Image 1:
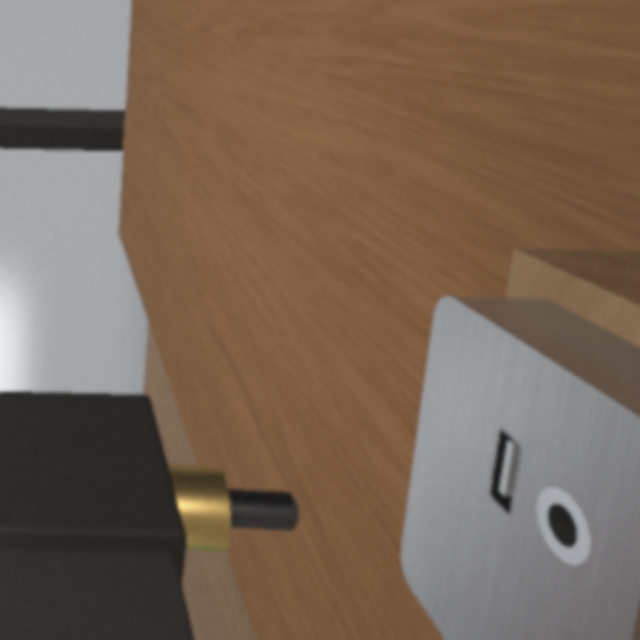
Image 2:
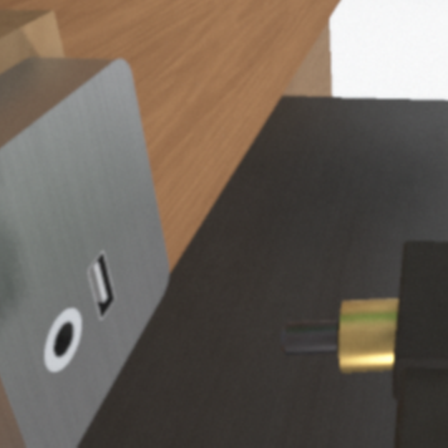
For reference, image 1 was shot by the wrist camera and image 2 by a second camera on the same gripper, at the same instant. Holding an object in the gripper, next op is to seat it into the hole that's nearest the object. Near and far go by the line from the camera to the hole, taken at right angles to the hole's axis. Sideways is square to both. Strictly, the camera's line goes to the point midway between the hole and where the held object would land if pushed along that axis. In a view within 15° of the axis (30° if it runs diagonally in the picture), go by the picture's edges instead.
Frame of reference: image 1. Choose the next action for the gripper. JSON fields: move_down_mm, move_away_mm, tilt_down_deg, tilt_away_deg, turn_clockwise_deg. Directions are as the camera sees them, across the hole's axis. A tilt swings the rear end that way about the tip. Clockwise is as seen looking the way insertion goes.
{"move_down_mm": 0.9, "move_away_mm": -1.0, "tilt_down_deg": 1, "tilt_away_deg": -4, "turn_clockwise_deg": 0}
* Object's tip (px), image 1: (295, 511)
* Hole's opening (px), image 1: (562, 525)
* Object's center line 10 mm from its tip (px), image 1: (228, 507)
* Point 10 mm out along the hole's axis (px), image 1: (496, 523)
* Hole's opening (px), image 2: (63, 339)
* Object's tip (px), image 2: (283, 338)
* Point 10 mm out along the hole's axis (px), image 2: (118, 340)
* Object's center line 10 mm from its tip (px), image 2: (337, 336)
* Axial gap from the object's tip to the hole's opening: 39.8 mm
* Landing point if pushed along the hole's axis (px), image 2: (68, 333)
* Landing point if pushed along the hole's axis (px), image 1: (555, 518)
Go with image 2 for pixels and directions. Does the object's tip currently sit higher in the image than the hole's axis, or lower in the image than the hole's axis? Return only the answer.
Higher
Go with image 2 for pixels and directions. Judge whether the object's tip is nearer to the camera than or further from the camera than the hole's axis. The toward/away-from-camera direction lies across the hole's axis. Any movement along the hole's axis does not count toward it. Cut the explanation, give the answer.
Further
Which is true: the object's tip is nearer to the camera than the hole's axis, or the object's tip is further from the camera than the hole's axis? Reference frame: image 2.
Further
